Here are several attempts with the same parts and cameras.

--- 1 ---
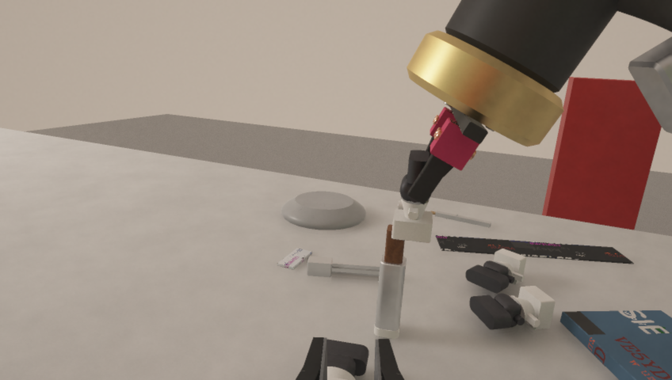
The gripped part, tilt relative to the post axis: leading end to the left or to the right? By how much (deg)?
0.3° right
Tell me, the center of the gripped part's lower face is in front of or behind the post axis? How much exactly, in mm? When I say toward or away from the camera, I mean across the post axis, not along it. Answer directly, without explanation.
6.7 mm in front
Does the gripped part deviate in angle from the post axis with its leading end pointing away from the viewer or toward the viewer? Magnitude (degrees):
0.4° away
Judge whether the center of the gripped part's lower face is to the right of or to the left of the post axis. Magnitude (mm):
8.9 mm right
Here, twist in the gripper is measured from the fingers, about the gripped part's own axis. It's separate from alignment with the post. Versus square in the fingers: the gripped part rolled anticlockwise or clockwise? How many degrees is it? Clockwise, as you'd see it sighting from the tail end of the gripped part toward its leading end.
0.2° clockwise
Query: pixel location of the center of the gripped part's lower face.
[411, 233]
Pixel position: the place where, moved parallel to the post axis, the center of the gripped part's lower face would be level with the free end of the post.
[411, 234]

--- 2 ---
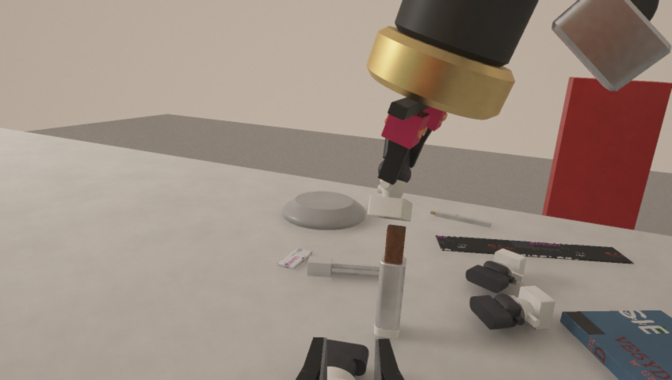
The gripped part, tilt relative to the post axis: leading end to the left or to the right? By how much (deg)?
1.6° left
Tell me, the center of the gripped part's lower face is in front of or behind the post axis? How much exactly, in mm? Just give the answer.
0.0 mm
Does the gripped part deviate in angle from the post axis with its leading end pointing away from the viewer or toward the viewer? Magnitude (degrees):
23.6° toward
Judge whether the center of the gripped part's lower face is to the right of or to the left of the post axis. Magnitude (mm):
4.9 mm left
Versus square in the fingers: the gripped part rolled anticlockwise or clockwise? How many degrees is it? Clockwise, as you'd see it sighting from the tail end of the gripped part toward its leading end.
1.0° anticlockwise
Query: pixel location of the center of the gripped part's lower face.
[389, 218]
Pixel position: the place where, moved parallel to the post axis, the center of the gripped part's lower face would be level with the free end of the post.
[388, 227]

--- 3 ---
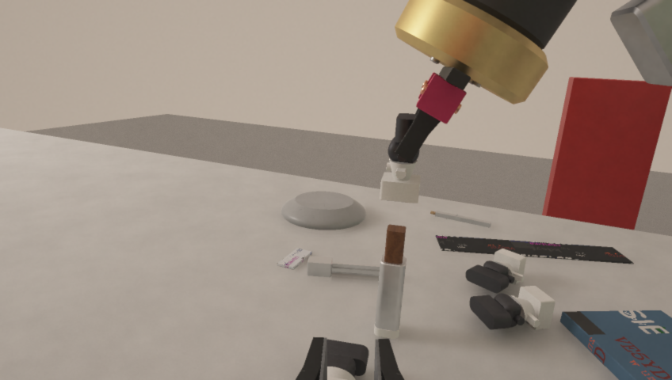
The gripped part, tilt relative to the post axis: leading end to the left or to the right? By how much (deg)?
0.0°
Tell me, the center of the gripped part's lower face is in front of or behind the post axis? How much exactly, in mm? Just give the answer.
0.0 mm
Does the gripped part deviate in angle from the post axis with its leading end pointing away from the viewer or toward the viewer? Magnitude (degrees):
0.0°
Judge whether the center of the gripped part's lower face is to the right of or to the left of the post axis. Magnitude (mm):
0.0 mm
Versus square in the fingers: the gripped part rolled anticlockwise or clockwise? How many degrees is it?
0.0°
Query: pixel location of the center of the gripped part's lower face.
[399, 196]
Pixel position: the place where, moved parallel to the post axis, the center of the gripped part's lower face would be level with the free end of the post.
[396, 228]

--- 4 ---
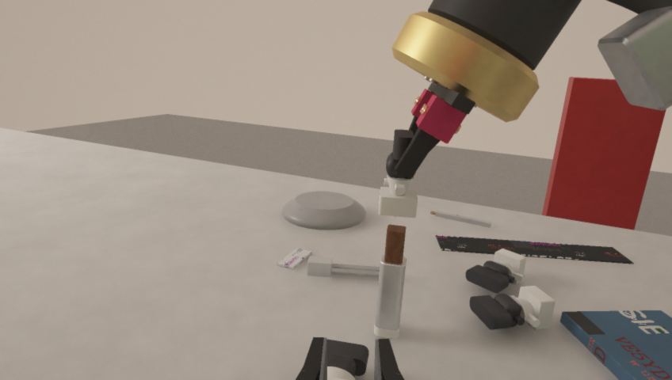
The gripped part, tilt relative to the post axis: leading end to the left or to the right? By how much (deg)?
0.0°
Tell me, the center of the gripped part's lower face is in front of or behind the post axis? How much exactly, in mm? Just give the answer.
3.9 mm behind
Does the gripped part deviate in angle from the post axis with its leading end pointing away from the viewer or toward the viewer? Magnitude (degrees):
0.0°
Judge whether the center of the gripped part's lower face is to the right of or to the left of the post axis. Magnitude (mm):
0.9 mm left
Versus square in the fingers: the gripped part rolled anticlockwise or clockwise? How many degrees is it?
0.0°
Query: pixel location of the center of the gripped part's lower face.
[396, 210]
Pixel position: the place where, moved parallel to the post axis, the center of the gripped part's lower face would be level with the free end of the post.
[395, 226]

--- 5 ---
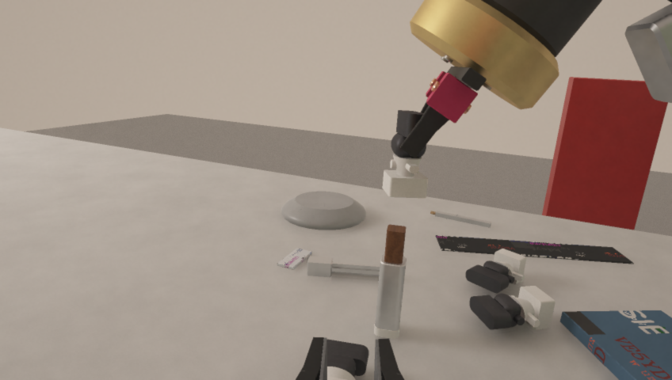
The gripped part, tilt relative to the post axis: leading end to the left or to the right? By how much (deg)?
0.0°
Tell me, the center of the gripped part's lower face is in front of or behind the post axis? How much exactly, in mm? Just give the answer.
0.6 mm behind
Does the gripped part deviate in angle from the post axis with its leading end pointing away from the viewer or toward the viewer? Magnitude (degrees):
2.7° toward
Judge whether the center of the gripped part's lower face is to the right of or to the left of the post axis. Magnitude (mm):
2.0 mm right
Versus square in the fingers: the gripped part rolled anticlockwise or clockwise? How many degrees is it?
15.3° anticlockwise
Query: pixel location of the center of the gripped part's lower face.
[403, 193]
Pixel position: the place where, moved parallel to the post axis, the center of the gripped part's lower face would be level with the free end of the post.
[400, 228]

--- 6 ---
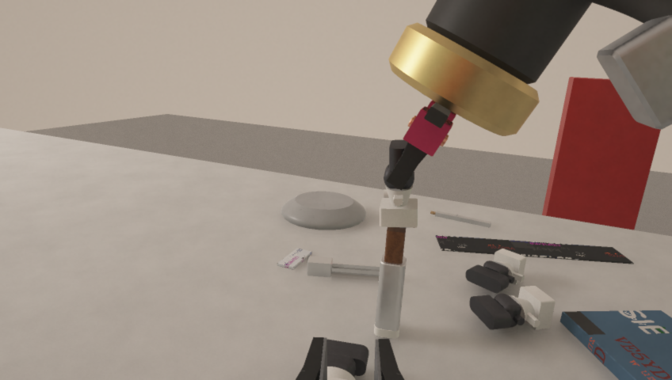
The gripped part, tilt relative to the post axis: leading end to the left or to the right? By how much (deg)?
4.7° right
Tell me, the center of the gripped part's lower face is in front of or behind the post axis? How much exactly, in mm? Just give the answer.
1.6 mm behind
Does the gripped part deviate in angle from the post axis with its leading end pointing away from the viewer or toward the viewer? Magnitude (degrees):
0.1° toward
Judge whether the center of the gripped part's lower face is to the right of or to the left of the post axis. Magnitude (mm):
1.0 mm right
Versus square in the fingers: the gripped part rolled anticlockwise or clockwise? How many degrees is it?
7.3° anticlockwise
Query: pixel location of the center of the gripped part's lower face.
[398, 221]
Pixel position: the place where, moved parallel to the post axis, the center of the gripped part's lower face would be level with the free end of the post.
[398, 227]

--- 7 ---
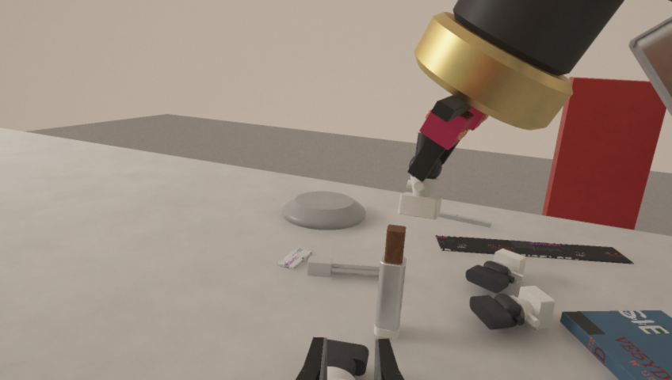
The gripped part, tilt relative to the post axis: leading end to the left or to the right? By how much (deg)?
1.8° left
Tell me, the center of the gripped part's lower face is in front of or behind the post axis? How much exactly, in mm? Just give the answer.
1.1 mm in front
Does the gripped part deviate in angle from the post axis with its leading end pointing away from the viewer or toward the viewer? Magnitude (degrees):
11.5° toward
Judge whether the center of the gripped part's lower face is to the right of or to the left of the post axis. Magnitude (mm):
12.3 mm right
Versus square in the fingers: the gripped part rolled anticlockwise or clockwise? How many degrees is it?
8.7° anticlockwise
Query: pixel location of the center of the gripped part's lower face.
[419, 214]
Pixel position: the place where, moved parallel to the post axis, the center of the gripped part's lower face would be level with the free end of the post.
[417, 231]

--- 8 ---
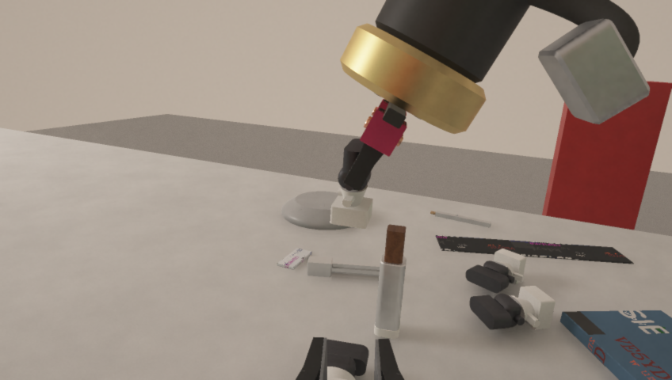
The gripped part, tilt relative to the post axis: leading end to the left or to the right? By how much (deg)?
1.2° left
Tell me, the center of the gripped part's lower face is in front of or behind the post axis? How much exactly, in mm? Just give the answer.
1.7 mm behind
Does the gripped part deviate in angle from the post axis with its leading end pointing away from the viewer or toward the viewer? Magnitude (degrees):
4.3° away
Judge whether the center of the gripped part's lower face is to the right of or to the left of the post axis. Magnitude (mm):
27.6 mm left
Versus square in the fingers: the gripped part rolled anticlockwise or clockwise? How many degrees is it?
5.2° clockwise
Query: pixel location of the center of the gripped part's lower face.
[351, 219]
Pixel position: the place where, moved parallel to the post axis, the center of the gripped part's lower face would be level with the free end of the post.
[351, 223]
